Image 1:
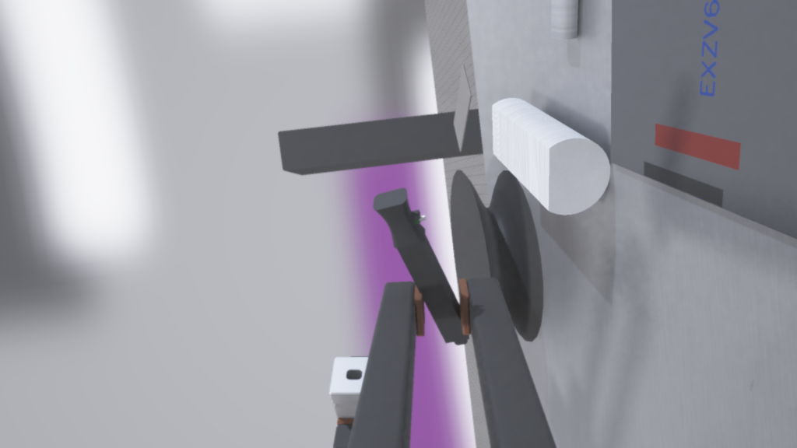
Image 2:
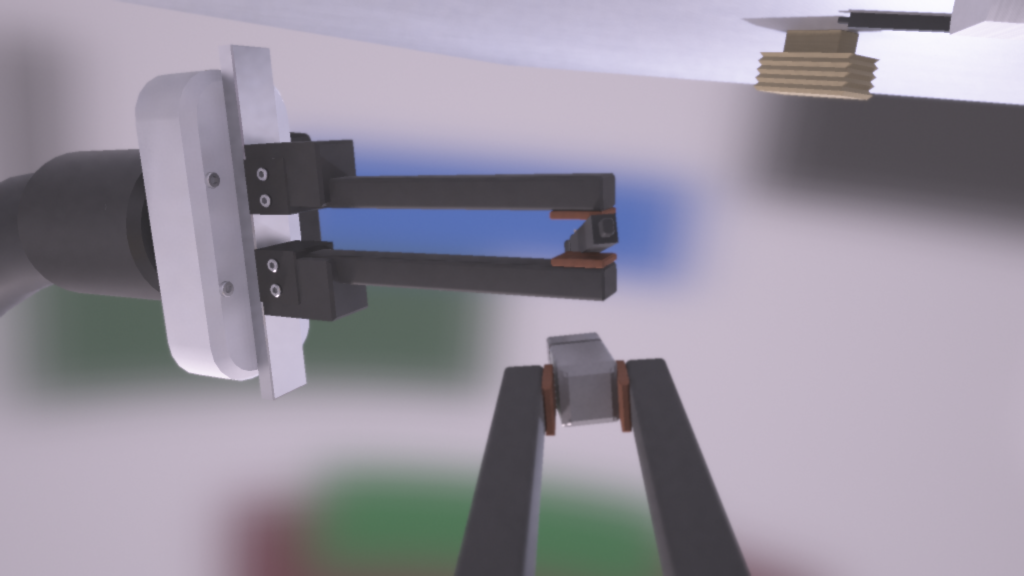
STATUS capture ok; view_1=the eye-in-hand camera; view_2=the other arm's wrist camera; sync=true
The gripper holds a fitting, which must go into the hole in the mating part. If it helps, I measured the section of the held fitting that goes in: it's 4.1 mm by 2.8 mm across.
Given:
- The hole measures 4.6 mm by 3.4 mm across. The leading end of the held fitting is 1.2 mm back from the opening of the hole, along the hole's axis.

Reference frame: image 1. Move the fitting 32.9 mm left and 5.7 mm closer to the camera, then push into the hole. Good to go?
No. Tilt the fitting's rear end 15.4° right, pivoting on its tip. Then make that move, and slide it straight in.
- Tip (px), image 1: (461, 341)
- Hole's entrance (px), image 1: (354, 374)
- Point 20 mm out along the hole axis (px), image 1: (344, 333)
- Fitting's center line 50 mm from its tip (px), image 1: (404, 227)
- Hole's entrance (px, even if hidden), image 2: (573, 361)
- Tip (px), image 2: (608, 226)
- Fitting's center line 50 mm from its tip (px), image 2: (578, 248)
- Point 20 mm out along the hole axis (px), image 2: (562, 338)
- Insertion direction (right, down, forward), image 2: [0.06, 0.21, -0.98]
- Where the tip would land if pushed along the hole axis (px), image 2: (609, 226)
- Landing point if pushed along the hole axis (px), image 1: (461, 343)
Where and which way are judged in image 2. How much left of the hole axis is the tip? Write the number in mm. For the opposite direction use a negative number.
-7.7
